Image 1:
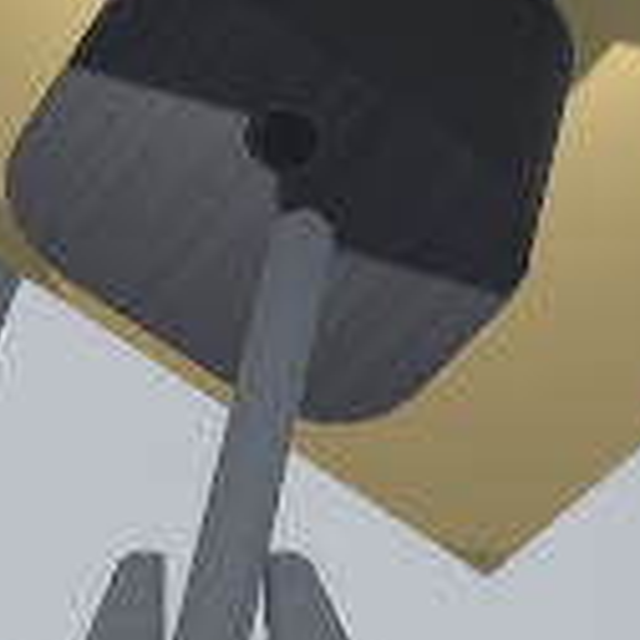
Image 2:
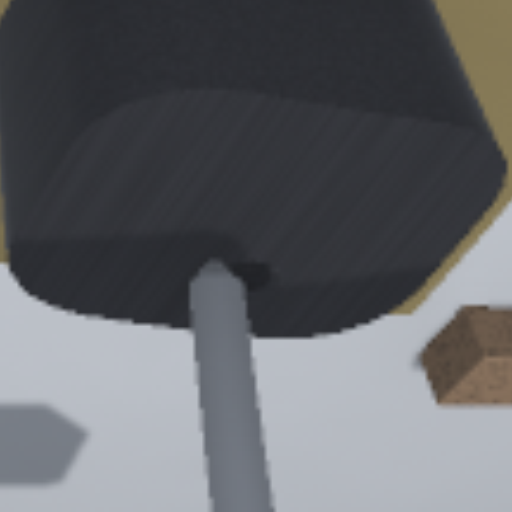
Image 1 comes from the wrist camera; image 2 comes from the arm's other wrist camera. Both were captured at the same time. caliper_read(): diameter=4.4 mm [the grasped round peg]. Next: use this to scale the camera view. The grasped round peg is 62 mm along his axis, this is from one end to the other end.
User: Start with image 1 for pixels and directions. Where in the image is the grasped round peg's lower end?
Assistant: (308, 212)

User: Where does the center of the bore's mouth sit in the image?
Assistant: (285, 142)

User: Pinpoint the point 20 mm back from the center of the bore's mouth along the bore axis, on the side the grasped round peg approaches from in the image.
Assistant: (209, 314)

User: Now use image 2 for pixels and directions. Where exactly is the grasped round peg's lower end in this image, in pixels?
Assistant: (213, 262)

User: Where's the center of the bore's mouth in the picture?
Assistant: (244, 281)

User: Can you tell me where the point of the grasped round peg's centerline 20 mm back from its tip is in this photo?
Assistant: (236, 462)

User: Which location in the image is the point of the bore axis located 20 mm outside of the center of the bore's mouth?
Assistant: (296, 469)

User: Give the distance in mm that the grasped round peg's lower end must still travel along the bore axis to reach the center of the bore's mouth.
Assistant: 1 mm

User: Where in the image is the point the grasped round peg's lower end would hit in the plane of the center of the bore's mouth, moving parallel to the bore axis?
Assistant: (211, 253)

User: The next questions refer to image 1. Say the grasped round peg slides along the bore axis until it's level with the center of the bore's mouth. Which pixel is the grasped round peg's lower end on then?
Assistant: (312, 204)

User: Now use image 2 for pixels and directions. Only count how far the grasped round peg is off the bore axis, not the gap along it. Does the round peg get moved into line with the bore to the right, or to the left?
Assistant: right

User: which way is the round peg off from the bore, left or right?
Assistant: left

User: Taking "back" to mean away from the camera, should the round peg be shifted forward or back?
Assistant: back

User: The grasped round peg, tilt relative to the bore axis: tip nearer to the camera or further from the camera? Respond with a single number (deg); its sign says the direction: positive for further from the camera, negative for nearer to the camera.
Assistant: 0

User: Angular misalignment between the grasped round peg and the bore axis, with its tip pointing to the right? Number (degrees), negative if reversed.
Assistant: 6

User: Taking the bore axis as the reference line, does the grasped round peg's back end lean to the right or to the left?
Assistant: Left

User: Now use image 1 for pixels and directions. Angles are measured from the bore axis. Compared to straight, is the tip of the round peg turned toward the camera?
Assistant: No

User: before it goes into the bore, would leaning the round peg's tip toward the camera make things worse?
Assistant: no

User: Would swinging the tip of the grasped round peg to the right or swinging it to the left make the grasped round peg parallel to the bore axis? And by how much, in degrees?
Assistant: Right, 6 degrees

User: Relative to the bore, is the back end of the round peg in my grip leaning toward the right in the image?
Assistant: Yes
